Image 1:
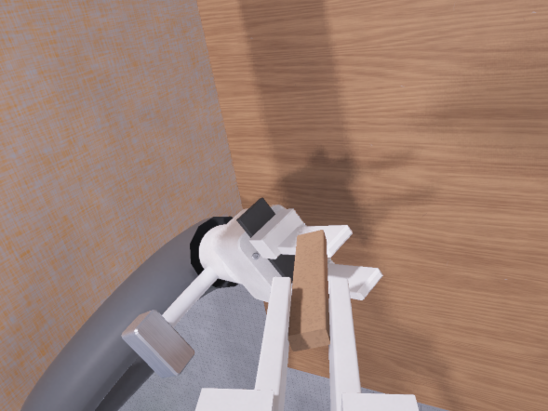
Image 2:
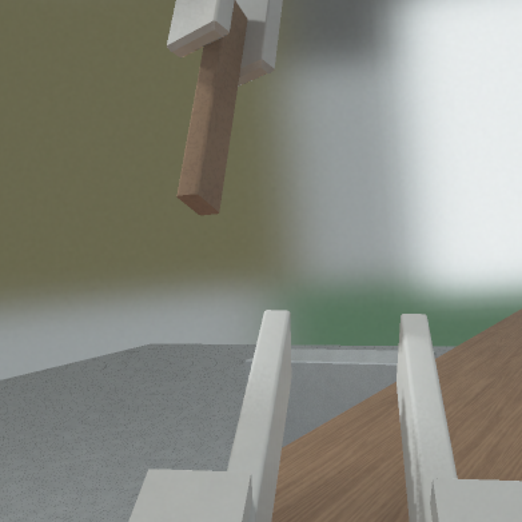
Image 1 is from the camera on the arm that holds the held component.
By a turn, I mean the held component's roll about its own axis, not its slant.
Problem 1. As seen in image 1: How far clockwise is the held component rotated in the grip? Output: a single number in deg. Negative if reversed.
-17

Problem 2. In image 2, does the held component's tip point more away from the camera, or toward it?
Toward

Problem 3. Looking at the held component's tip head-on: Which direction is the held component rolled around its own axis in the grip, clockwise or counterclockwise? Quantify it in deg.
Clockwise, 17°

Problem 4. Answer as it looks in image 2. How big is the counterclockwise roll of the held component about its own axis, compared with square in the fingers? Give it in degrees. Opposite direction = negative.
-17
